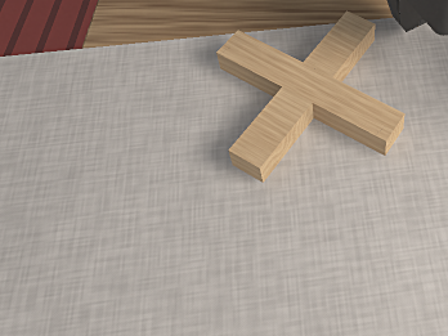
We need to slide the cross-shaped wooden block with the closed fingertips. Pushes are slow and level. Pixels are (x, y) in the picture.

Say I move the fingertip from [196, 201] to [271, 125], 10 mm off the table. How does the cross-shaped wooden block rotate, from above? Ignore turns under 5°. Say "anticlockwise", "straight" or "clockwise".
straight
